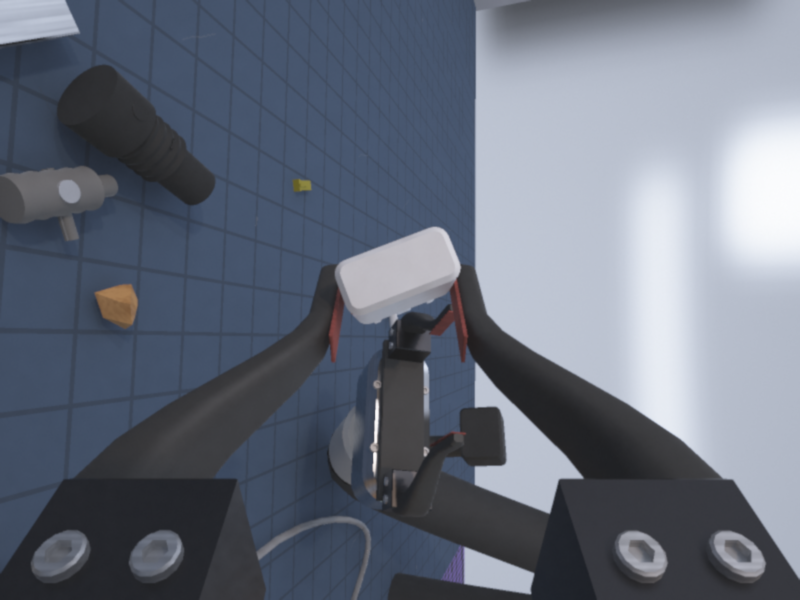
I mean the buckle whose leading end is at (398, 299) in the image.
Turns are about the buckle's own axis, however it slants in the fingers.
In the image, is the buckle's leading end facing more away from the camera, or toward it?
away
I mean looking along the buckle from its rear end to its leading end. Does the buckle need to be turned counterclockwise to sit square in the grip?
no
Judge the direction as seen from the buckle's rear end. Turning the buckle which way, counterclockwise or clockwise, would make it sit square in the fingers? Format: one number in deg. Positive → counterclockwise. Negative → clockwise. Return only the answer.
-21
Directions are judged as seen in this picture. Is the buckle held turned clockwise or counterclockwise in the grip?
counterclockwise
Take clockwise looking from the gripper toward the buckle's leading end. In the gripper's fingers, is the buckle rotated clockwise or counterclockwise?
counterclockwise
